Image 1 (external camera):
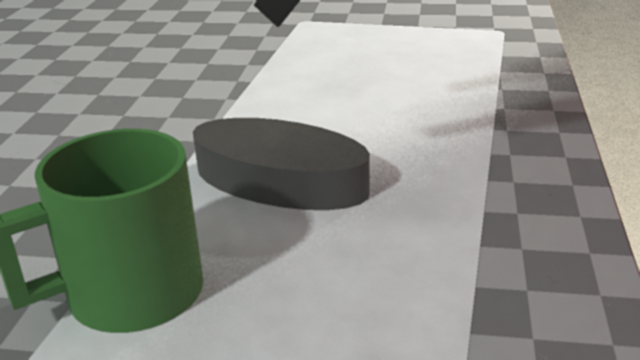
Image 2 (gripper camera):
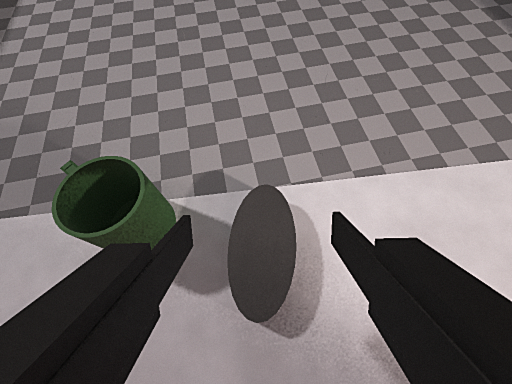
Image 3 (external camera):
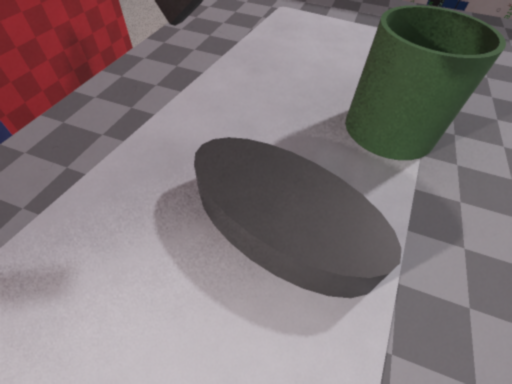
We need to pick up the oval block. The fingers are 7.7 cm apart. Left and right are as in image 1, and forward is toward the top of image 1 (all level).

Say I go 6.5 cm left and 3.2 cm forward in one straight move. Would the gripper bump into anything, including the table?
No
